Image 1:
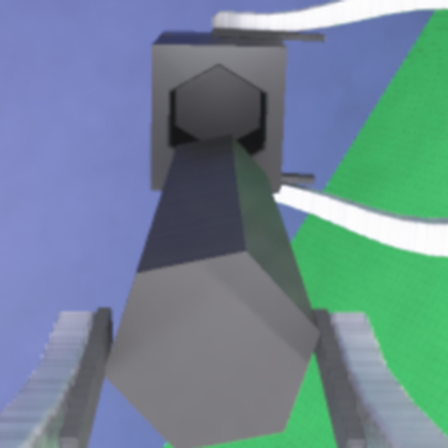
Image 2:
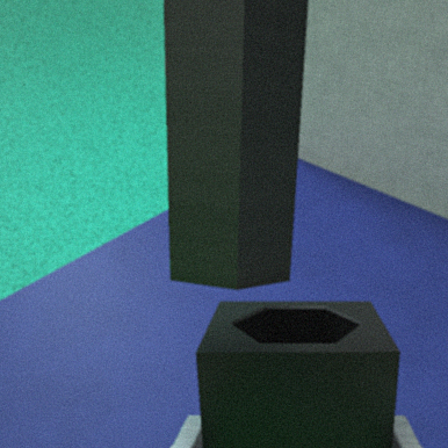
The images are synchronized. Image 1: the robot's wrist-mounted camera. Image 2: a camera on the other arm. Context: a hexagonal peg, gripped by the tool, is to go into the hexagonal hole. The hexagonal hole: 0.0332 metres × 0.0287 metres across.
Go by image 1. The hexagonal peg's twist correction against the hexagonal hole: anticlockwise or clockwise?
The twist correction is anticlockwise.

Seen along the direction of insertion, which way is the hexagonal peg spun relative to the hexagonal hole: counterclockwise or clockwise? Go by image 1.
It's spun clockwise.

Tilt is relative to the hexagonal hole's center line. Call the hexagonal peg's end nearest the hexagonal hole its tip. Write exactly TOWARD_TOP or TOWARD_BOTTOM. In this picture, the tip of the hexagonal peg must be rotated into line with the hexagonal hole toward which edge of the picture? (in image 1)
TOWARD_TOP

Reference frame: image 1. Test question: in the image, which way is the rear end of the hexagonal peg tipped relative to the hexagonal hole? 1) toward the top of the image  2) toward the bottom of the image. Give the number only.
1

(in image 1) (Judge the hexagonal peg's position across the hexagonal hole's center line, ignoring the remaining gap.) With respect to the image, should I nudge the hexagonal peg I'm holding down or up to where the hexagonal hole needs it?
up
